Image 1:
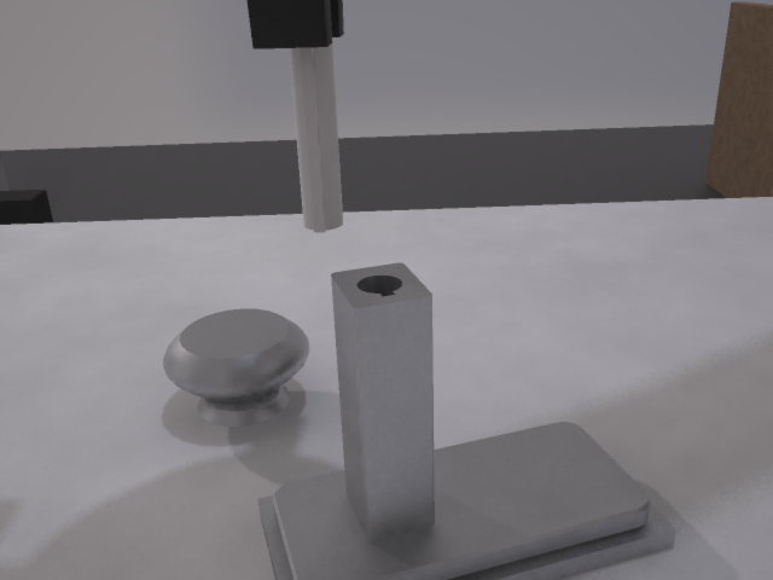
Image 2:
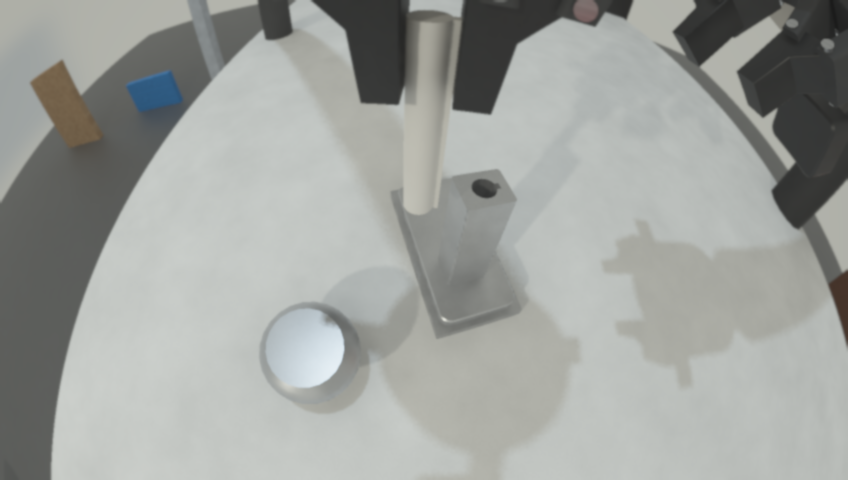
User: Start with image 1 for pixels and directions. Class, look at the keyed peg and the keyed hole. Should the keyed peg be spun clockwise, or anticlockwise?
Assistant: anticlockwise

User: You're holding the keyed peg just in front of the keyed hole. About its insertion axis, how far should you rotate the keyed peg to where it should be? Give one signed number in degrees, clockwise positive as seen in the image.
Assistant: -22°

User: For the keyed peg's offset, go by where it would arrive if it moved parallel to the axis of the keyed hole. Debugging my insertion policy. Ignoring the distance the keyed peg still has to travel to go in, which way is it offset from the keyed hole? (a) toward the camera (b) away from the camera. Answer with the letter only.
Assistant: b

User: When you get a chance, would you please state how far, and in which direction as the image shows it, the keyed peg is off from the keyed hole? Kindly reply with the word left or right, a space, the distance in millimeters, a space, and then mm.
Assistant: left 12 mm
